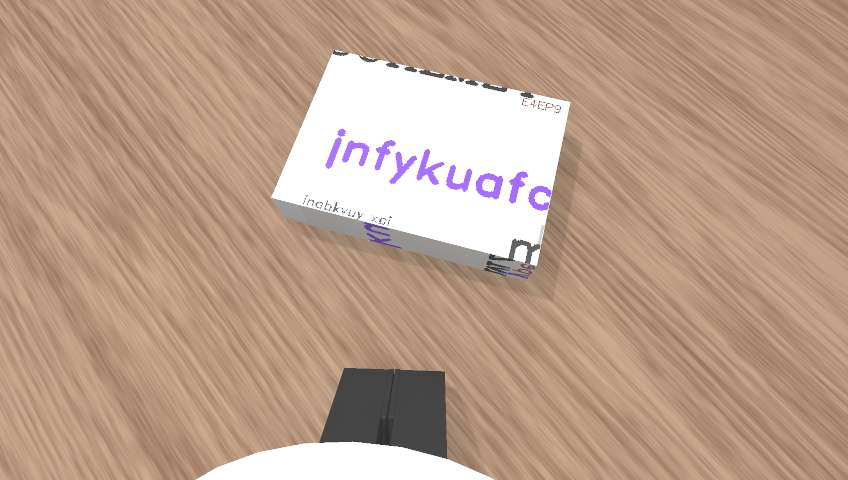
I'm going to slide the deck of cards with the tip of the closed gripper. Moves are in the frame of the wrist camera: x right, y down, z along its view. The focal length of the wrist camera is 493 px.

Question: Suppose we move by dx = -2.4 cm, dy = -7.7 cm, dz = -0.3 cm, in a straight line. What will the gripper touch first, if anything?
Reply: Nothing

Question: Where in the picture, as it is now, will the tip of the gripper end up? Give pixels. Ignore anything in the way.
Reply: [310, 124]

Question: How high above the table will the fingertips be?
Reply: 3.6 cm

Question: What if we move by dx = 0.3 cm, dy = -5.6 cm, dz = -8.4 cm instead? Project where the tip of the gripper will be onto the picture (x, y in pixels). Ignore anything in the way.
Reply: [375, 140]
